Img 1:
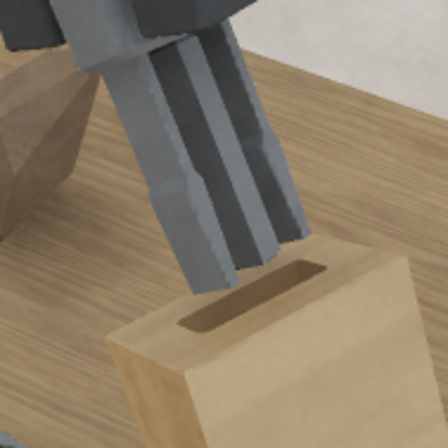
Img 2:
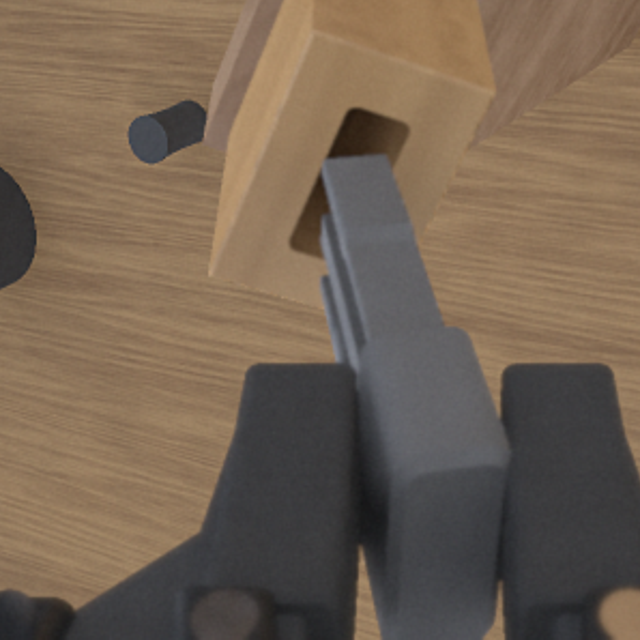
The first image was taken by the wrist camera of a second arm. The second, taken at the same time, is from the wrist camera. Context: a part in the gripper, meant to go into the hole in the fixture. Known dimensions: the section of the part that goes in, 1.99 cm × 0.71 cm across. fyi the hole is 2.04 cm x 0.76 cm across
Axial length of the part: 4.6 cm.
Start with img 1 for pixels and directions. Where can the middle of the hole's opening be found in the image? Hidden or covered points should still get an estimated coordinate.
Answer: [252, 295]
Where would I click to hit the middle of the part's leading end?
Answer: [253, 263]
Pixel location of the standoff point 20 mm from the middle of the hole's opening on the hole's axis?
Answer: [209, 149]
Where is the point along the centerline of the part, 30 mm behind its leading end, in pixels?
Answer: [165, 42]
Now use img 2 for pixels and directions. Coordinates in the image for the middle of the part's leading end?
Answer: [352, 223]
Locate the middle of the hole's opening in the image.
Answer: [348, 188]
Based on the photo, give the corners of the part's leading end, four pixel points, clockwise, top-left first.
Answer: [322, 159], [387, 154], [380, 283], [319, 289]
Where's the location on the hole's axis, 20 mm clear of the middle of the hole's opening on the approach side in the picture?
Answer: [348, 299]
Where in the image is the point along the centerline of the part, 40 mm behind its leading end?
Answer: [432, 508]
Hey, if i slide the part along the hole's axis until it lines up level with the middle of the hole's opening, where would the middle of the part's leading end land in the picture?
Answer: [352, 206]
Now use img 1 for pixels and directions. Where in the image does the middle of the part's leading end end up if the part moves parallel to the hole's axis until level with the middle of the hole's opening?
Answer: [260, 286]
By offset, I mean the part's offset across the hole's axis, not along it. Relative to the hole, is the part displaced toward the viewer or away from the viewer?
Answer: Away from the viewer
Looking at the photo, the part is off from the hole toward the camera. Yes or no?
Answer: No
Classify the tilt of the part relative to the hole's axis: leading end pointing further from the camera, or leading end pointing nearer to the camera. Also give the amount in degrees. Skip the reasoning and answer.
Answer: Nearer, 9 deg
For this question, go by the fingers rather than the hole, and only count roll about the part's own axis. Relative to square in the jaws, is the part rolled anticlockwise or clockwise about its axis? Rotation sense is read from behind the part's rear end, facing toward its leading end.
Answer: Clockwise
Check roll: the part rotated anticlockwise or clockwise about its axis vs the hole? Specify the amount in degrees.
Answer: Anticlockwise, 20 deg
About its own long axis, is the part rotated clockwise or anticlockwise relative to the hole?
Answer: Anticlockwise
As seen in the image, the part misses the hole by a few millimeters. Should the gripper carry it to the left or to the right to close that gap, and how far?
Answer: To the left, 1.3 mm
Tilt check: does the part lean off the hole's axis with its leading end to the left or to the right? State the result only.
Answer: Right
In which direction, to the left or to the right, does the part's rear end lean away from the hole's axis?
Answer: Left
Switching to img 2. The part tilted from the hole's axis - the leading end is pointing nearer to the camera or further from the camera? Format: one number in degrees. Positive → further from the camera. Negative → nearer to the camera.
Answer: -3
